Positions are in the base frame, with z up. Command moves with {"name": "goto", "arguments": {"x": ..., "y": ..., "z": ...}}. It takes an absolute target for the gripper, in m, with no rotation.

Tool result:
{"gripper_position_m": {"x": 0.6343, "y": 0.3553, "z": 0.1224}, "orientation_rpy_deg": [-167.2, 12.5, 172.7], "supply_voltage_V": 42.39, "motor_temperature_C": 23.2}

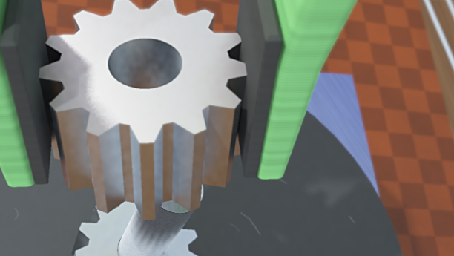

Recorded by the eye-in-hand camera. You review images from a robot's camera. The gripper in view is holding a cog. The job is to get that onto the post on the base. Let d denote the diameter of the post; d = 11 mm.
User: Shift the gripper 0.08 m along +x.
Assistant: {"name": "goto", "arguments": {"x": 0.7143, "y": 0.3553, "z": 0.1224}}
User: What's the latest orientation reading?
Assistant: [-167.2, 12.5, 172.7]
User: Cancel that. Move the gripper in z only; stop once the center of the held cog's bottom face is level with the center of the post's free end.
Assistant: {"name": "goto", "arguments": {"x": 0.6343, "y": 0.3553, "z": 0.1045}}
